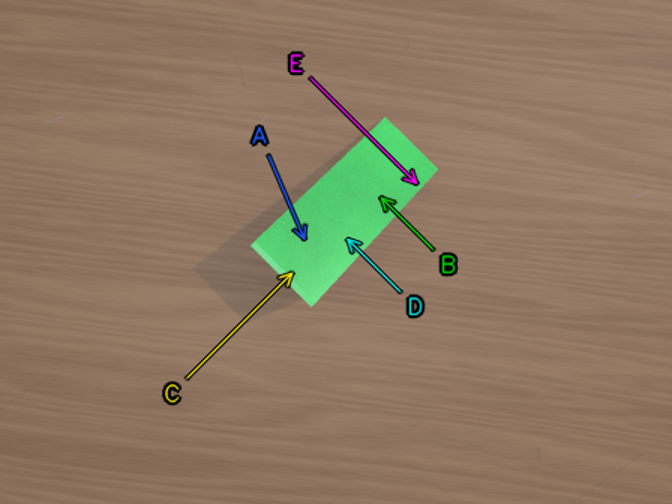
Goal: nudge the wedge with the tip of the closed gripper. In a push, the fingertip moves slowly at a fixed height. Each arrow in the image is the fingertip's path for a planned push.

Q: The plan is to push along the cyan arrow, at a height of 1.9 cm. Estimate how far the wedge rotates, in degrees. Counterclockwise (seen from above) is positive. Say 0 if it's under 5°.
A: 0
